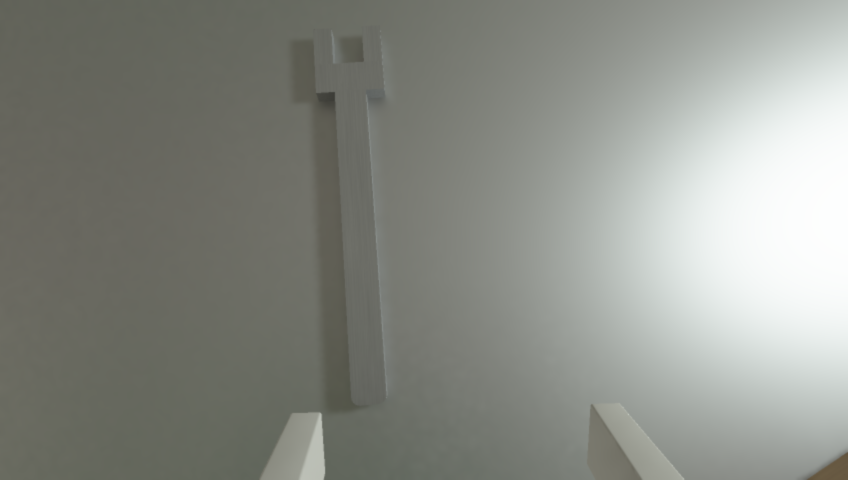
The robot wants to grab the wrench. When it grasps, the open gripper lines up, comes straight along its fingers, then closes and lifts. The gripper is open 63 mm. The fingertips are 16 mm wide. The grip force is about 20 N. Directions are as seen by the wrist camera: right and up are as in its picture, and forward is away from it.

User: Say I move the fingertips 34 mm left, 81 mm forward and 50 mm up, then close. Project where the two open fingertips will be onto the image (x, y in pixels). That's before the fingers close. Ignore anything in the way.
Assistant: (277, 234) and (437, 231)

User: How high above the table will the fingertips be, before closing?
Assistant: 9 mm

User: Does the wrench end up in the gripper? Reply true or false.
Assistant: true

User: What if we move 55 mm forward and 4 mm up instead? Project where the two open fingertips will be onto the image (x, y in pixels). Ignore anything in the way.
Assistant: (353, 368) and (536, 362)

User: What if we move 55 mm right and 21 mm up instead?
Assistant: (557, 356) and (820, 348)

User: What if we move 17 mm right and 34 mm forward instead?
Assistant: (400, 399) and (607, 393)

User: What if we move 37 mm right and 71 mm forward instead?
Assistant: (460, 368) and (627, 363)
